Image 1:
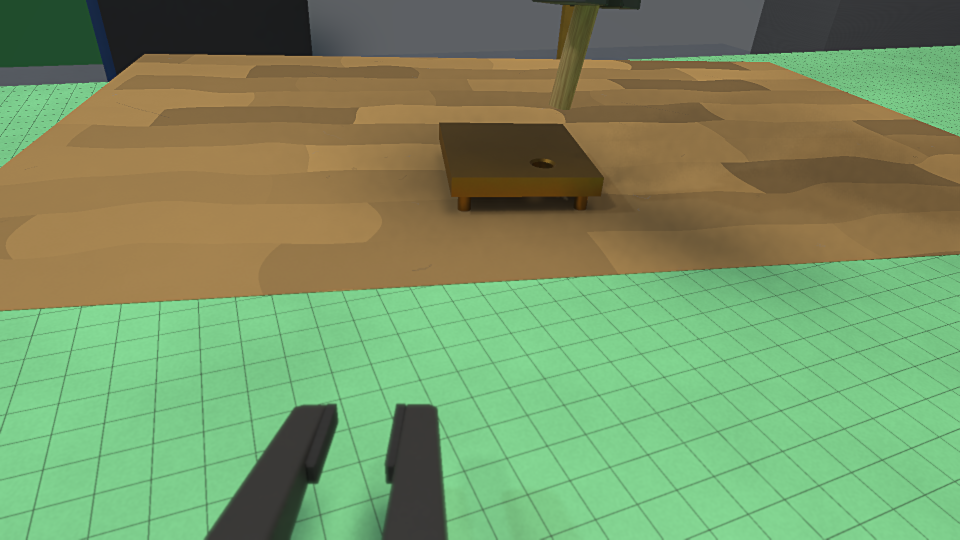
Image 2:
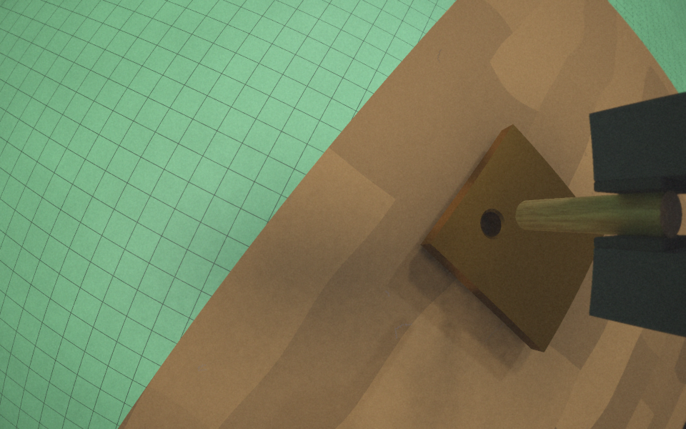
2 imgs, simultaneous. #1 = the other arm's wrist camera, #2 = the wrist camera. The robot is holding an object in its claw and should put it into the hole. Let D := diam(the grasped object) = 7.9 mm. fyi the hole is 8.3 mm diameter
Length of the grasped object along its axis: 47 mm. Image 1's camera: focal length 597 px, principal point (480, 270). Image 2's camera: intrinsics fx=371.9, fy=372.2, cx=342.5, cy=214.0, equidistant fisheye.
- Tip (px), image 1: (559, 106)
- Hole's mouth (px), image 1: (542, 163)
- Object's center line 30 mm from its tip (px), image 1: (584, 17)
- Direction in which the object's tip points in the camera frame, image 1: [-0.21, 0.85, 0.49]
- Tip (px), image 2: (527, 215)
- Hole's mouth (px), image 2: (493, 224)
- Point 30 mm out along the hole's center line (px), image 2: (556, 212)
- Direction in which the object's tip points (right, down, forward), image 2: [-0.11, 0.00, 0.99]
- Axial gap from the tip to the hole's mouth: 22.7 mm
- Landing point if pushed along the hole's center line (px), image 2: (482, 223)
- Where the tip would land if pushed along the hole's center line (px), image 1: (551, 166)

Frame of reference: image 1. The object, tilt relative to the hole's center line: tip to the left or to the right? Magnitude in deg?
Left, 8.5°

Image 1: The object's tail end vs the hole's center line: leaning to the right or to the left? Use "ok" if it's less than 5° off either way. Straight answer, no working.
Right

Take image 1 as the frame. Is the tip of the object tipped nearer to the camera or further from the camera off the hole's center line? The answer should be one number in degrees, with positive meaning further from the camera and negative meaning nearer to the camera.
-2.6

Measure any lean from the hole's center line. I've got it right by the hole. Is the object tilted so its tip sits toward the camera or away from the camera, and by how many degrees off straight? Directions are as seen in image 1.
Tip toward the camera, 2.6°

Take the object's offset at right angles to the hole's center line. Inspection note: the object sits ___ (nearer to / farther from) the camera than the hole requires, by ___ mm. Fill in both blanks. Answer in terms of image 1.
Nearer to, 2.4 mm

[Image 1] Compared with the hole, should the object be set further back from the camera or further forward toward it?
Further back

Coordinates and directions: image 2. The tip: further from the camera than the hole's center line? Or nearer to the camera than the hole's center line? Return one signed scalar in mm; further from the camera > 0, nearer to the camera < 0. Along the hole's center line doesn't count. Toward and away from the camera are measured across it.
-4.2

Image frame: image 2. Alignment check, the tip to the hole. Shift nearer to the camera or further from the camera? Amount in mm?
Further, 4.2 mm
